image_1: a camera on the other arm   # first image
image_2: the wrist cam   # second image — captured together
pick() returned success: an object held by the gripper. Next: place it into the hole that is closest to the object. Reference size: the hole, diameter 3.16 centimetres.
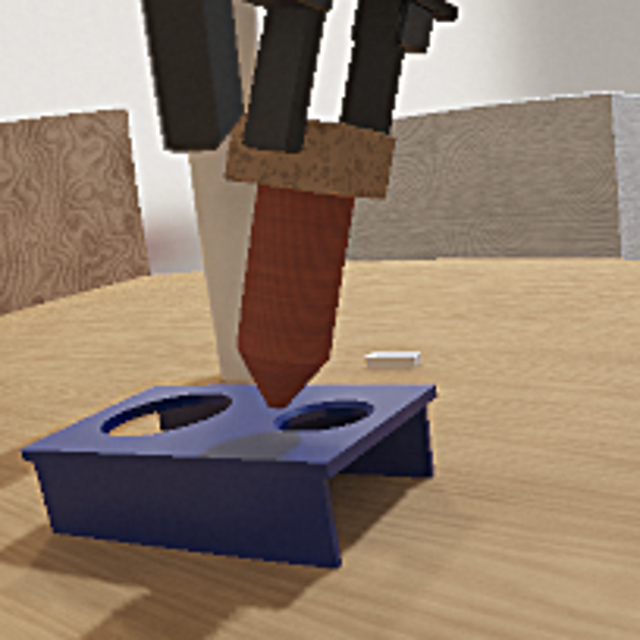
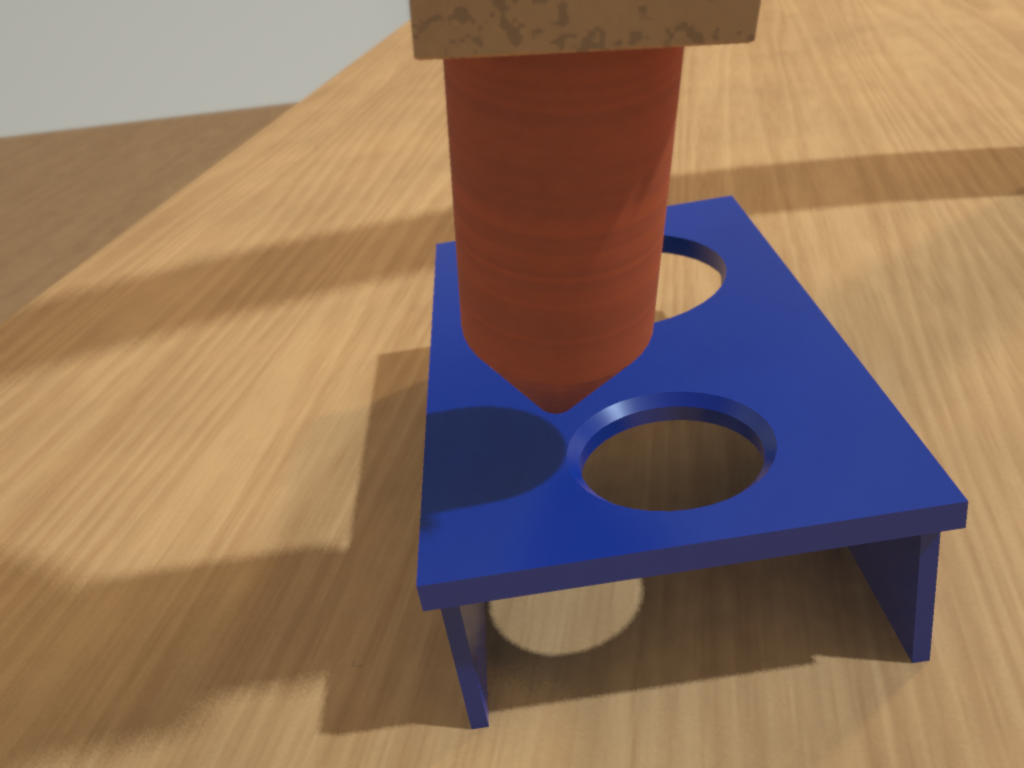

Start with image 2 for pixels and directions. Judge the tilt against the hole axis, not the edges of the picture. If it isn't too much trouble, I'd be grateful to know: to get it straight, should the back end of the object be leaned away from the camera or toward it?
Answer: Away

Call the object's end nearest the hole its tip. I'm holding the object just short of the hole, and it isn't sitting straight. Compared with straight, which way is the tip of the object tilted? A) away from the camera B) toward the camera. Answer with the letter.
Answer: A

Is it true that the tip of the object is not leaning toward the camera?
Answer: Yes

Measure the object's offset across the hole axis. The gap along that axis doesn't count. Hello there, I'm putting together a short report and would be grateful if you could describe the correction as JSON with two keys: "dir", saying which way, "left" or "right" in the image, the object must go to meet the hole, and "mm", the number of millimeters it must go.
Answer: {"dir": "right", "mm": 18.5}

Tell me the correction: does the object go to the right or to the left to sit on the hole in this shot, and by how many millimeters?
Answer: To the right, 18.5 millimeters

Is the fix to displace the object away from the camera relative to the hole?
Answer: No

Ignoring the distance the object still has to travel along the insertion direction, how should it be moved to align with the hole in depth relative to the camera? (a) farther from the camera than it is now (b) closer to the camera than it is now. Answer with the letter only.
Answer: b

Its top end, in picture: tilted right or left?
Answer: right

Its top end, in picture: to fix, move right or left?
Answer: left

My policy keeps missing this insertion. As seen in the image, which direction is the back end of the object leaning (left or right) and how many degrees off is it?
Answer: Right, 8 degrees
